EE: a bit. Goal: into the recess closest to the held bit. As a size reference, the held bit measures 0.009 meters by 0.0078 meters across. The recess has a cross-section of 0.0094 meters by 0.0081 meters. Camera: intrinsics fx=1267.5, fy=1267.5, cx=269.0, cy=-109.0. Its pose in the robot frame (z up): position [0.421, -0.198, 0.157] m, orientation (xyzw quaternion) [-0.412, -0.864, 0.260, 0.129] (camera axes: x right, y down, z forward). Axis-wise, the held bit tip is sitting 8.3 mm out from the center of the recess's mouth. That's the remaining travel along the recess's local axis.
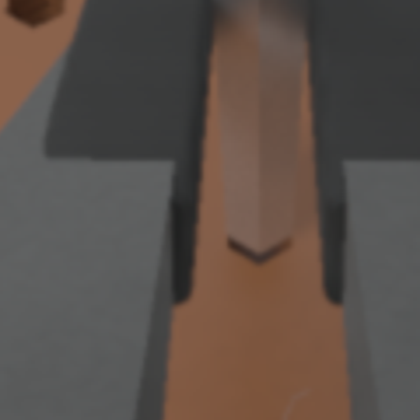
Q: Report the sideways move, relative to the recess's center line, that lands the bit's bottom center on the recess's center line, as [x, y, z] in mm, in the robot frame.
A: [-1.2, -0.9, 0.0]
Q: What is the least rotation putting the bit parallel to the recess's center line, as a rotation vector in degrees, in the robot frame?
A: [0, 0, 0]
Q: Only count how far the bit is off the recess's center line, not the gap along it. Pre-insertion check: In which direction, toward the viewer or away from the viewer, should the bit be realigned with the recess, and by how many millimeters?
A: Away from the viewer, 1.5 mm
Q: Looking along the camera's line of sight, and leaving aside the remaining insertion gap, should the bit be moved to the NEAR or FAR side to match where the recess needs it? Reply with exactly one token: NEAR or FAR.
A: FAR
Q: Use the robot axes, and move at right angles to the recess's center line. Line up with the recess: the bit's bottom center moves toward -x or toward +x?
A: -x
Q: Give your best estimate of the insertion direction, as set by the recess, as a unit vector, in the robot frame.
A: [0.00, 0.00, -1.00]
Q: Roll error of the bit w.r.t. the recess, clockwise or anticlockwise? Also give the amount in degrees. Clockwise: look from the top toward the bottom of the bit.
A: 0°
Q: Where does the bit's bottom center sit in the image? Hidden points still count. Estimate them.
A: x=259, y=217
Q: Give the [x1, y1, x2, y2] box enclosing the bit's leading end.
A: [231, 188, 287, 247]
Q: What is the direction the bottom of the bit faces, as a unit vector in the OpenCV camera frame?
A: [-0.01, 0.55, 0.83]
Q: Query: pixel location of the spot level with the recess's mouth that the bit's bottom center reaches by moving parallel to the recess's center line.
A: x=259, y=240
